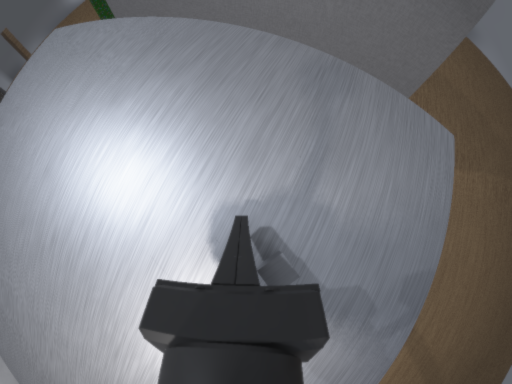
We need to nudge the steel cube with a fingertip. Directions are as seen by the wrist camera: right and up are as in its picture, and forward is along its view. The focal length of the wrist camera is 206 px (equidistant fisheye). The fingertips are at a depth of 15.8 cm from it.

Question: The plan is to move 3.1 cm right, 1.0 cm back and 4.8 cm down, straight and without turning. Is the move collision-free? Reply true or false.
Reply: false
